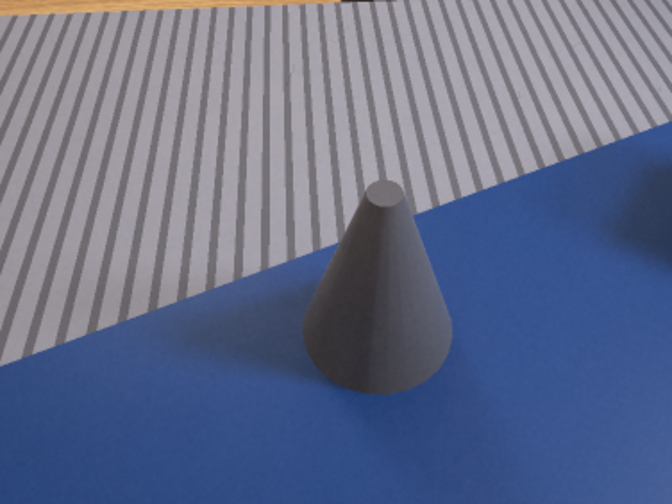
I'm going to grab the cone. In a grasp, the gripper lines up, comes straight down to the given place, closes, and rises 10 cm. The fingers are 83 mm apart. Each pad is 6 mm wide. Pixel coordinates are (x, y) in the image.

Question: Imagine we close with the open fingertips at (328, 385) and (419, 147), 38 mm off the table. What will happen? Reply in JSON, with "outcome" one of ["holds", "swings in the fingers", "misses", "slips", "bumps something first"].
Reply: {"outcome": "holds"}
